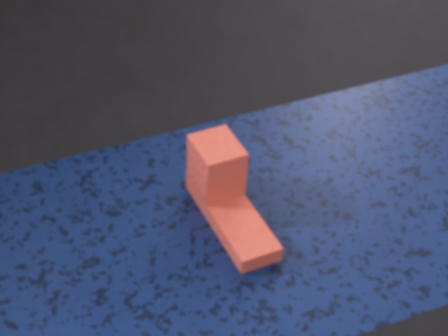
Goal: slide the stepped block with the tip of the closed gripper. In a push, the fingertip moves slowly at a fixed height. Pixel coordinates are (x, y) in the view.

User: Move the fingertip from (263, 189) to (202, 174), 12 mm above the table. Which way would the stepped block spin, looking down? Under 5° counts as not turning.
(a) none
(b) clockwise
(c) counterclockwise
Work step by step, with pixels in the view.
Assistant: In the view, it goes mostly left.
The center of mass is at (223, 187). Projected to the push's height, it's at (222, 197).
The push's line passes above the center of mass.
Pushing left, above the center of mass, turns it counterclockwise.
Answer: c
